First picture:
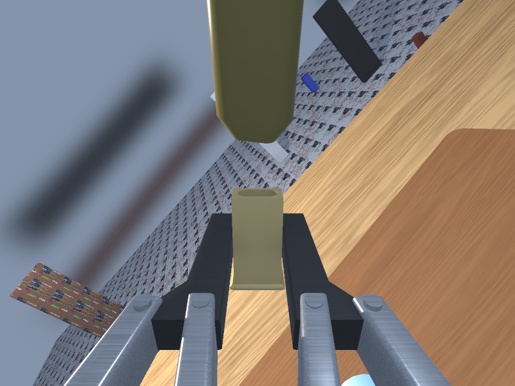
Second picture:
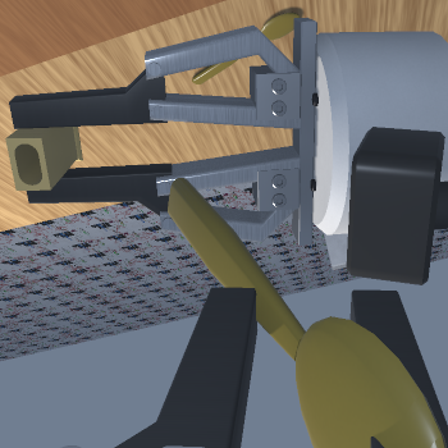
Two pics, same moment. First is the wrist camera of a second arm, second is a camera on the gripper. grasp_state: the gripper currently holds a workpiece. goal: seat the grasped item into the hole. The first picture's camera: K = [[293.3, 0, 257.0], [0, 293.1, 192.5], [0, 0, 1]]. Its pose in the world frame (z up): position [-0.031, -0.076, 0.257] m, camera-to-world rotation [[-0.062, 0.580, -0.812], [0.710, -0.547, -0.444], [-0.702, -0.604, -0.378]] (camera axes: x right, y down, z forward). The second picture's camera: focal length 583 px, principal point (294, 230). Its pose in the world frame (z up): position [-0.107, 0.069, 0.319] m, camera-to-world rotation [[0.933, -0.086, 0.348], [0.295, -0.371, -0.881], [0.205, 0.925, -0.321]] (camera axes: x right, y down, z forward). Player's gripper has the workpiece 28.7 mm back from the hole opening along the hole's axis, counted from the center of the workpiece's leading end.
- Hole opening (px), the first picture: (257, 193)
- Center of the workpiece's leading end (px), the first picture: (254, 136)
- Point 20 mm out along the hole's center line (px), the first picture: (257, 139)
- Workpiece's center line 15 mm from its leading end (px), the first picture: (254, 43)
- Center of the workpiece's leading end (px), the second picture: (175, 193)
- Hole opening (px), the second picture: (28, 164)
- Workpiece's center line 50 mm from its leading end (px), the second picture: (232, 264)
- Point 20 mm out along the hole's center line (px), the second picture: (6, 185)
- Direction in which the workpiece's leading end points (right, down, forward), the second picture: [-0.43, -0.38, 0.82]
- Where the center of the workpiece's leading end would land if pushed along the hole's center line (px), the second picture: (184, 163)
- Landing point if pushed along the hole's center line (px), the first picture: (255, 276)
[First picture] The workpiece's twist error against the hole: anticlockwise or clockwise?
The twist error is clockwise.
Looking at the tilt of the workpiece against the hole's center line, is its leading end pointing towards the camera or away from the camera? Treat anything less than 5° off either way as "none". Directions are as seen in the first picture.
Away
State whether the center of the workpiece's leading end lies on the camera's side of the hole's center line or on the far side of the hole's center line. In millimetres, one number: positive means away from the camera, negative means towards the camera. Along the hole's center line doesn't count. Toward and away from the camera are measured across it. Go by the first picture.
-52.7
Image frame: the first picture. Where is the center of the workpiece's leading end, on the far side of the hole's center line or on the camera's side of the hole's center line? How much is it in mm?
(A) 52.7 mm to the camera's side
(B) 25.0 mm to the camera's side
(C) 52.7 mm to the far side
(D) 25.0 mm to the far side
A
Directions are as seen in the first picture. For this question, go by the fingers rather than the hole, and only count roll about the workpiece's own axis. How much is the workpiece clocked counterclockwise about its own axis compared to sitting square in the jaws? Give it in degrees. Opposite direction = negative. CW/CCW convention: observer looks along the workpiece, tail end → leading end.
-13
